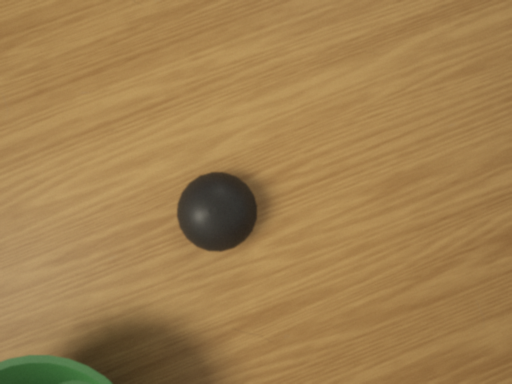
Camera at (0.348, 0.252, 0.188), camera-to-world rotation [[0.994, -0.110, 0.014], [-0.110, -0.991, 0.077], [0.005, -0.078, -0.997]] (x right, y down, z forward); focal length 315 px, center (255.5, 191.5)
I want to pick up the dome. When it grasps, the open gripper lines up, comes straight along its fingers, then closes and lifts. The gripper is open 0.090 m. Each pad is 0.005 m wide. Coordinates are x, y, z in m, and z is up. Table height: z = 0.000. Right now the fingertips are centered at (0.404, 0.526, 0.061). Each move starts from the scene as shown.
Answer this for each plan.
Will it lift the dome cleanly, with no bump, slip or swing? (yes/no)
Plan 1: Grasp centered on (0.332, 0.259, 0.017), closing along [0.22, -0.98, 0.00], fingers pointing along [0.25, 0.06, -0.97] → no
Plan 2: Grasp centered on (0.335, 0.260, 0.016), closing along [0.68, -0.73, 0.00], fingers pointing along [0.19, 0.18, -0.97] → no
